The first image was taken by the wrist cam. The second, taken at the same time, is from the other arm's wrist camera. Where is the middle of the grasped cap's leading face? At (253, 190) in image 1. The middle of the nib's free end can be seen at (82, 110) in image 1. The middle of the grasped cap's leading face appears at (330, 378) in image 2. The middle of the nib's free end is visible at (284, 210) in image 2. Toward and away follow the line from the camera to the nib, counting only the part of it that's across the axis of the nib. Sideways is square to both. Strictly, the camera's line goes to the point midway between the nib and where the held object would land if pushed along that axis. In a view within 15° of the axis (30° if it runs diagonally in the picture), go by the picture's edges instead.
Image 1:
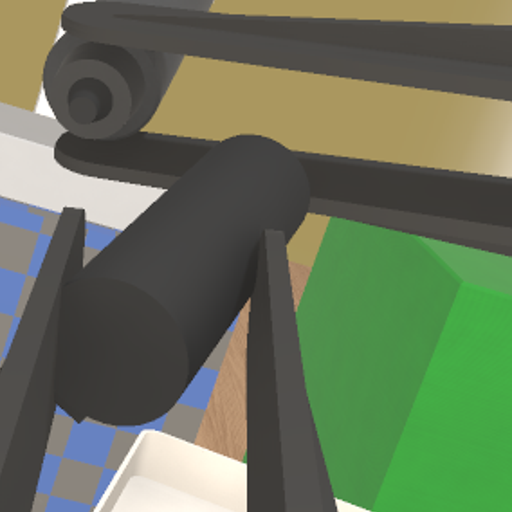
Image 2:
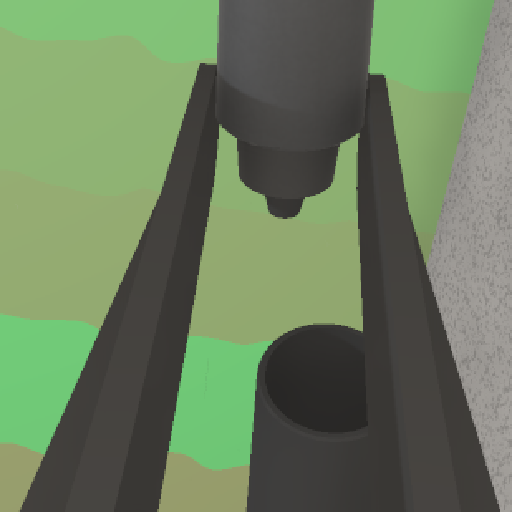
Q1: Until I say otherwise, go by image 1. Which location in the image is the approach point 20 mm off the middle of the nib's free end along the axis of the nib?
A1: (51, 154)
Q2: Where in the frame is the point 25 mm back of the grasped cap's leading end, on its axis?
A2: (201, 249)
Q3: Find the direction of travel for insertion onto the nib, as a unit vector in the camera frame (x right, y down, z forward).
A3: [0.12, -0.38, 0.92]
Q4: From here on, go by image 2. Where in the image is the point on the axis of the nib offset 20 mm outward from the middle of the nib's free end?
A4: (276, 326)
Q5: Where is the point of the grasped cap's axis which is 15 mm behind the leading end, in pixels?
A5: (319, 454)
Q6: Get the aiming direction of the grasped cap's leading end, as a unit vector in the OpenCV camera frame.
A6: [0.08, -0.81, -0.58]
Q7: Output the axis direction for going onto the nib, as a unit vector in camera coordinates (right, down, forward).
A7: [0.06, -0.91, -0.41]
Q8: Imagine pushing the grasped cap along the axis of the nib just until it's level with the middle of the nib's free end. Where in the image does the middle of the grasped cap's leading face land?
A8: (333, 336)
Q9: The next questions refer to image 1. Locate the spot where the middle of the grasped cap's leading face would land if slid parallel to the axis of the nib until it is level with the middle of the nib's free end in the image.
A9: (256, 176)
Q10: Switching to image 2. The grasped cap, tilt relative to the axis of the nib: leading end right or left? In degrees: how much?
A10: Right, 1°
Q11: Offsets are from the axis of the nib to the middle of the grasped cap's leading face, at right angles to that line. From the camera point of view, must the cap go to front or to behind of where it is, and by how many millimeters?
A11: To behind, 27.6 mm
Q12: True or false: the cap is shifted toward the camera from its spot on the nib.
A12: True
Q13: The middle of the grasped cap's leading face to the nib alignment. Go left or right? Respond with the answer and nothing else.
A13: Left
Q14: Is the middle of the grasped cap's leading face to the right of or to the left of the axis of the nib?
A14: Right
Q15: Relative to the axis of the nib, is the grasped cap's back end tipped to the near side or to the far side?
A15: Far side
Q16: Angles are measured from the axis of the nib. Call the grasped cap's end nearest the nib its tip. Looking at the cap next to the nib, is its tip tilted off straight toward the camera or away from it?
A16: Its tip is tilted off toward the camera.
